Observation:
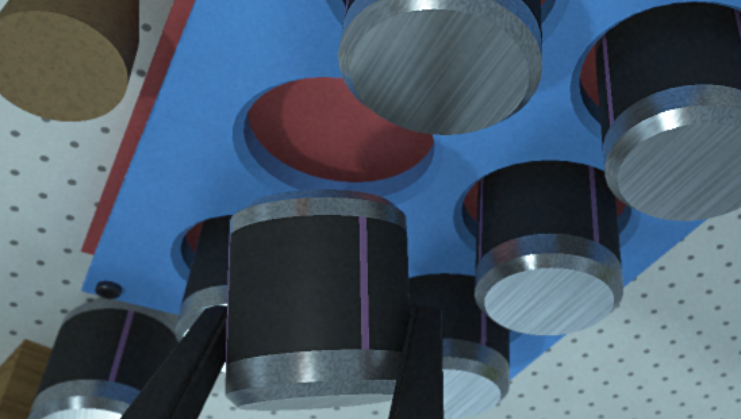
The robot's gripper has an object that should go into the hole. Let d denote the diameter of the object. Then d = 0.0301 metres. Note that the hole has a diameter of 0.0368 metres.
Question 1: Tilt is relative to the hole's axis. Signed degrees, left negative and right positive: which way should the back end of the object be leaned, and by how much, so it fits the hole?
-9.1°

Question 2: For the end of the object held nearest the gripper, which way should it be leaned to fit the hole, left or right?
left

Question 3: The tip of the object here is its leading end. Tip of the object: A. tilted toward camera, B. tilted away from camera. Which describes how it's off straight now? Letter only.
A

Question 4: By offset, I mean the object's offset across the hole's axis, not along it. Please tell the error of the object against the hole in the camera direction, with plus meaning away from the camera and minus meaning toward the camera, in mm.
-6 mm

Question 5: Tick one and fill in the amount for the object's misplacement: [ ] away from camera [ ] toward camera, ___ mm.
Toward camera, 6 mm

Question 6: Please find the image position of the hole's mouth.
(339, 150)

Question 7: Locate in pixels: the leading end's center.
(320, 210)

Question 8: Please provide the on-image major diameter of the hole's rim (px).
193 px

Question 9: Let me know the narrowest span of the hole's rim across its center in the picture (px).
120 px

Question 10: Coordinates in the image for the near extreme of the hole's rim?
(350, 86)

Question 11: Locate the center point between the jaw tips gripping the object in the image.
(326, 317)

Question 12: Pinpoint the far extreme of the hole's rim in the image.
(329, 205)

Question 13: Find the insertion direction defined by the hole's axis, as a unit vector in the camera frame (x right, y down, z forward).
[-0.02, -0.76, 0.64]

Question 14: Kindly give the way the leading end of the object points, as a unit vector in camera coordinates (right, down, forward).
[-0.08, -0.94, 0.32]

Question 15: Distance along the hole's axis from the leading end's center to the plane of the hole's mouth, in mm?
19 mm

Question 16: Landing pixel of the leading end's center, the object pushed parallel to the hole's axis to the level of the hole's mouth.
(333, 129)

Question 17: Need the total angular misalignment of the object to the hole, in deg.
21.7°

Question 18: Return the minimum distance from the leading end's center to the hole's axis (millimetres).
6 mm
